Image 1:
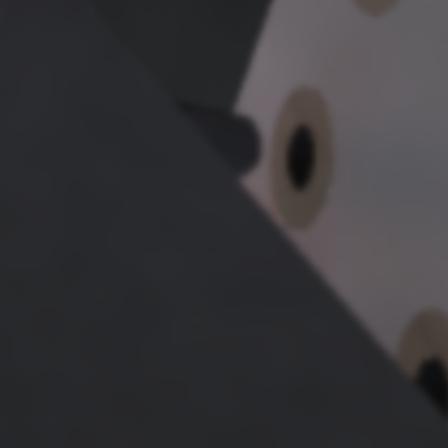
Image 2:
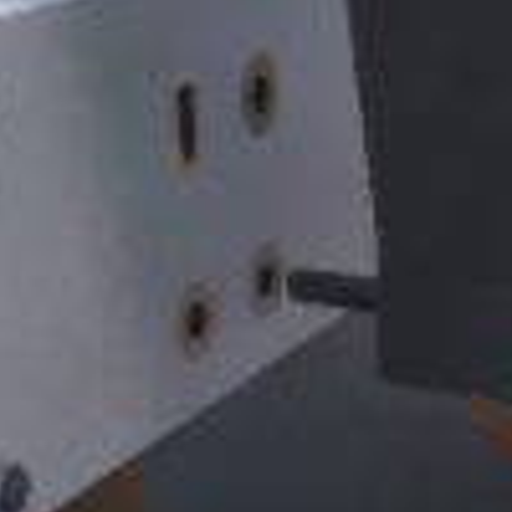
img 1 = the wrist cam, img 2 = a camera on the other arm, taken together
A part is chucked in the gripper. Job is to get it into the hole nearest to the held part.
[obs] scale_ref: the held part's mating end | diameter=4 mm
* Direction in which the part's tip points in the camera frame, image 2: [-0.89, -0.20, 0.42]
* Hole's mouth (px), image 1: [301, 157]
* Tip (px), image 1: [253, 148]
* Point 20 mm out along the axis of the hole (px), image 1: [8, 100]
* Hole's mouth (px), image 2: [266, 280]
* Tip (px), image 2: [291, 283]
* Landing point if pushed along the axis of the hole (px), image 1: [301, 157]
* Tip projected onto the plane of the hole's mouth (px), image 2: [266, 280]
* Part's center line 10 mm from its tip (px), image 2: [368, 294]
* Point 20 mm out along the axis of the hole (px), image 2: [422, 301]
